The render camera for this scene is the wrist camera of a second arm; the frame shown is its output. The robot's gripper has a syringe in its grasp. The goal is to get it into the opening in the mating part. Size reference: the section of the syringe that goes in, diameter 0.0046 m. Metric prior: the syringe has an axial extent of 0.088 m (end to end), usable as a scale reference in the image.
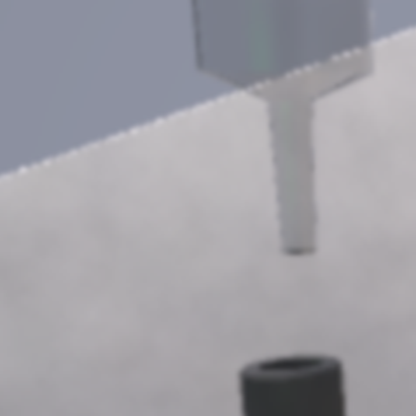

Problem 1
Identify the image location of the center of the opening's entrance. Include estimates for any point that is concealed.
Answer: (291, 364)
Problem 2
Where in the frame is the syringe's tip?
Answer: (299, 252)
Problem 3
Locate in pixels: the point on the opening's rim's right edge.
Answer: (323, 361)
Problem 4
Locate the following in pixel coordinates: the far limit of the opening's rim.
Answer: (290, 358)
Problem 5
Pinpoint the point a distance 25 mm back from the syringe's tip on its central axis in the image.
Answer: (284, 17)
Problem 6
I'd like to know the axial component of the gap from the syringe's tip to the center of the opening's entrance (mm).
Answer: 11.9 mm
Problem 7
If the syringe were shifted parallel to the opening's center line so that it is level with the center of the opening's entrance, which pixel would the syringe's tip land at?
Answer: (308, 357)
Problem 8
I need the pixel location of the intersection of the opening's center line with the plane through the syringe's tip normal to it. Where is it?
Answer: (282, 255)
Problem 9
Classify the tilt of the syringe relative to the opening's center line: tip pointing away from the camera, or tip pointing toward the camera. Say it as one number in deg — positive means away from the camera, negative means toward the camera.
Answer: 3.1
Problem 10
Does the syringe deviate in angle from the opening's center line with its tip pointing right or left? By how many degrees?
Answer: left, 0.7°
